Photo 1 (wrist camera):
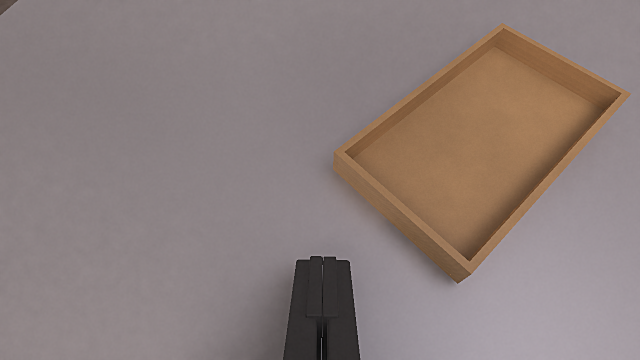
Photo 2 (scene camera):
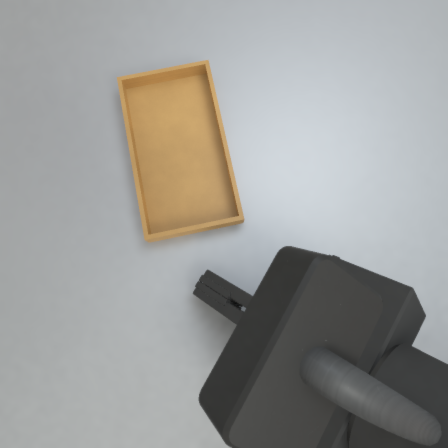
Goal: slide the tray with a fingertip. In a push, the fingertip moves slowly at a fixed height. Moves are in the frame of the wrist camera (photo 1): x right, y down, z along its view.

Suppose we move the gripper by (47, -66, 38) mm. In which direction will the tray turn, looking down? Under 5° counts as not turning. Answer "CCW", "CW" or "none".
CW

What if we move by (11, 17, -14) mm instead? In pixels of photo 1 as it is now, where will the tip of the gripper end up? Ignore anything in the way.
(348, 324)
